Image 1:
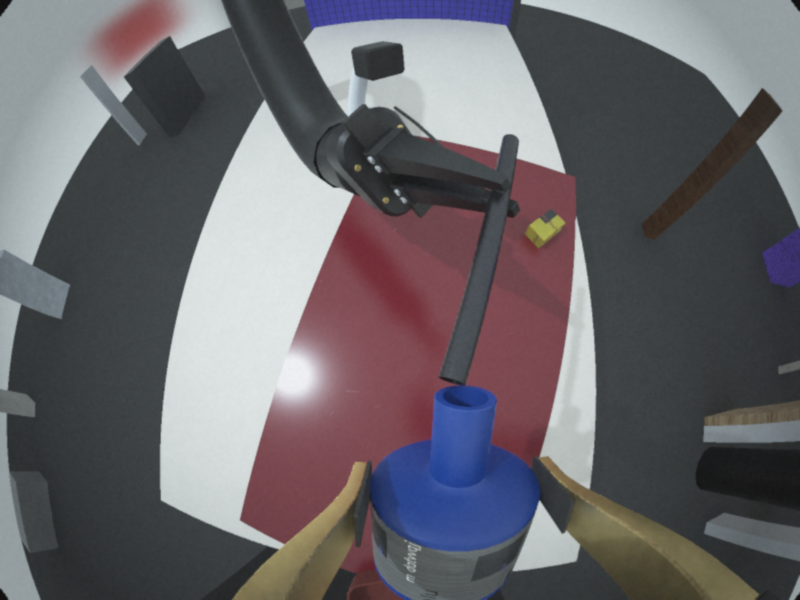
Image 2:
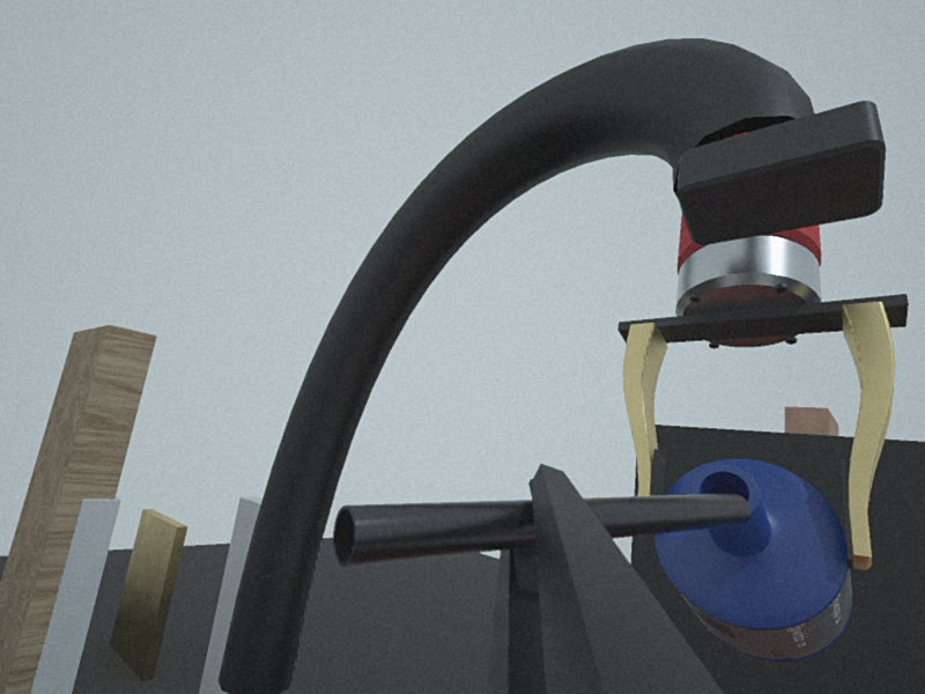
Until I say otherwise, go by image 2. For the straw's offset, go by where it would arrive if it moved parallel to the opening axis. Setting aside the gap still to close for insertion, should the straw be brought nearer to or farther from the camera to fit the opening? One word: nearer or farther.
farther
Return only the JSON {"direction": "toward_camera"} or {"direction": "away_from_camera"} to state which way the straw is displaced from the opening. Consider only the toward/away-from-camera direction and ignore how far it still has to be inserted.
{"direction": "toward_camera"}
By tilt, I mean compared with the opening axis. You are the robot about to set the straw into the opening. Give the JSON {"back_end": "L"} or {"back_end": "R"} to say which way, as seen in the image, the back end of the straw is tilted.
{"back_end": "L"}
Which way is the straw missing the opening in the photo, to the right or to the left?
It's missing it to the right.
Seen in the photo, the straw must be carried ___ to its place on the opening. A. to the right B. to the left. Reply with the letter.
B
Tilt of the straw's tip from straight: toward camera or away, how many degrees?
Away, 20°
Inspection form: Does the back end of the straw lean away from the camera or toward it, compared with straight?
The back end leans 20° toward the camera.
